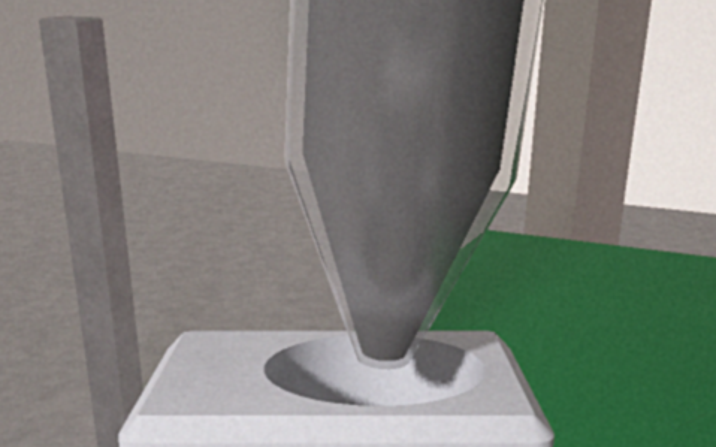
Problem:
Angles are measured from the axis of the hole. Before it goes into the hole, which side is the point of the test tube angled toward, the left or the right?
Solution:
It's angled toward the left.
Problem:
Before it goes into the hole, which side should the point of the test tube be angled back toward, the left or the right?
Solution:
It should be angled back toward the right.
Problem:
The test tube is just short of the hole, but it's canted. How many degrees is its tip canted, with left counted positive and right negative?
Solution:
+4°
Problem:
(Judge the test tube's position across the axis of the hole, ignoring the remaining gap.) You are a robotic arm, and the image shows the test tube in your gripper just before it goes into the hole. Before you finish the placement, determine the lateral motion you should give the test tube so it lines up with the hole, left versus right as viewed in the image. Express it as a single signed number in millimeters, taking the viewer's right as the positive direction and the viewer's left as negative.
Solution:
-1.0 mm
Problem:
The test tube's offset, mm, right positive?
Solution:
1.0 mm
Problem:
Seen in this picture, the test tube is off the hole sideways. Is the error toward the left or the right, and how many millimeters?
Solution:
Toward the right, 1.0 mm
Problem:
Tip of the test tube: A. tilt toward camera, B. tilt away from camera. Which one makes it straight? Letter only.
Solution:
A
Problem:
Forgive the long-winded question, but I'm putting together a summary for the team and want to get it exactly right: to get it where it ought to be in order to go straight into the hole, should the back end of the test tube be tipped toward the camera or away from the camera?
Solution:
Away
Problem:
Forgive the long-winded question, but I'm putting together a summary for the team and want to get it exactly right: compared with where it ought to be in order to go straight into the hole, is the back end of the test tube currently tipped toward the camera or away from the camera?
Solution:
Toward
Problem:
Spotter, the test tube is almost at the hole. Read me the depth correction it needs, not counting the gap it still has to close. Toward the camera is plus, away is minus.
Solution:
-1.9 mm
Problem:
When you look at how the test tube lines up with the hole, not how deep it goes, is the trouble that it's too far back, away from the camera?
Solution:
No
